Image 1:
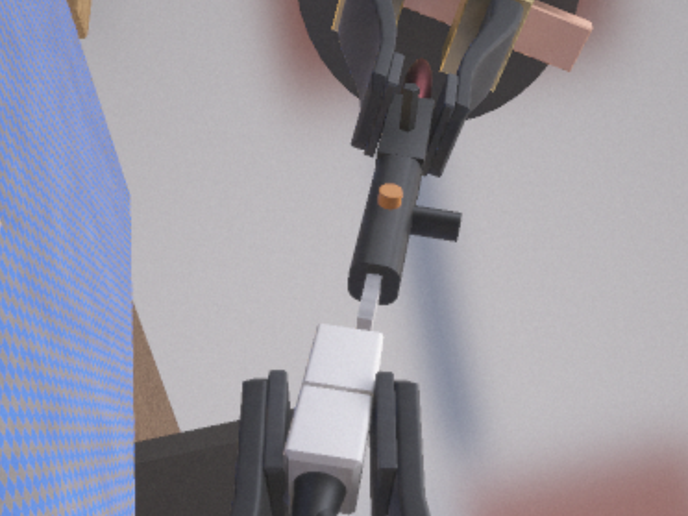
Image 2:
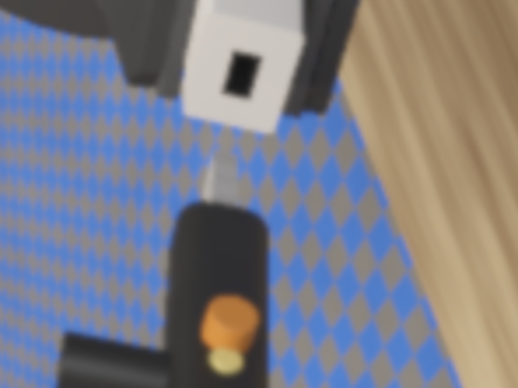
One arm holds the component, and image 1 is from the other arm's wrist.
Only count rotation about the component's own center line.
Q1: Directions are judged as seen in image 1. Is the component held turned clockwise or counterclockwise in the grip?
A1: counterclockwise

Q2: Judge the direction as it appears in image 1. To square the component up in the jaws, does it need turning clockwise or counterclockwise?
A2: clockwise
